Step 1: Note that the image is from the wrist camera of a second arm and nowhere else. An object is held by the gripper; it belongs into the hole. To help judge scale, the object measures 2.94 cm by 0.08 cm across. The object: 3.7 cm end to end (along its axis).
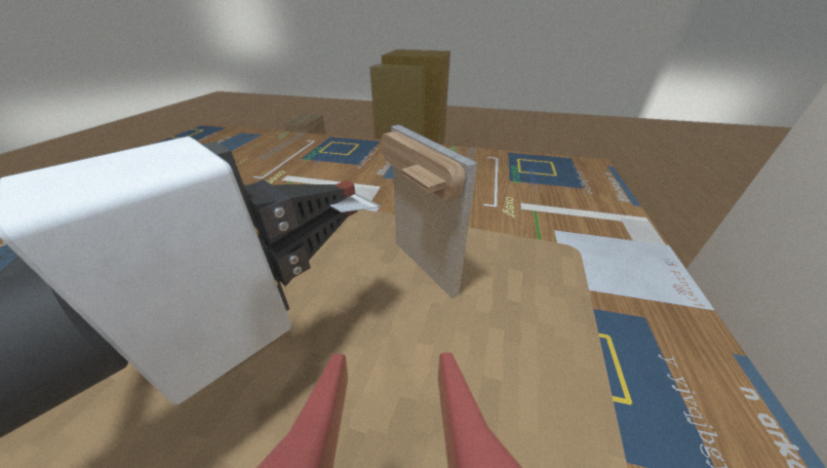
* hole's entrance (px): (414, 180)
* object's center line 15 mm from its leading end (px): (350, 200)
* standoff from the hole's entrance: 3.38 cm
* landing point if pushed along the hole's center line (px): (406, 186)
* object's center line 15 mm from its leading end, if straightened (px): (346, 205)
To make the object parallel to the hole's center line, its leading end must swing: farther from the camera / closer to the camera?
closer
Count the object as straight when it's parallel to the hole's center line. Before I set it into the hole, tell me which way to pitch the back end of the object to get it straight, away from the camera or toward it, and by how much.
Away from the camera by 28°
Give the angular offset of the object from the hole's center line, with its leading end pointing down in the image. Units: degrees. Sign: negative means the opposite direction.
8
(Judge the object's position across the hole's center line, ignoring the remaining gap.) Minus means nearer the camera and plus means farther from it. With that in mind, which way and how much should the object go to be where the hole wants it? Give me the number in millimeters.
-13.8 mm
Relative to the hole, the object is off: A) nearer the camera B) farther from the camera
B
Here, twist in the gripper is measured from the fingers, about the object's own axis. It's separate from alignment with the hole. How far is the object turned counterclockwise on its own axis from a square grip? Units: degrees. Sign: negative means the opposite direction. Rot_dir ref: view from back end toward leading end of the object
-4
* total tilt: 29°
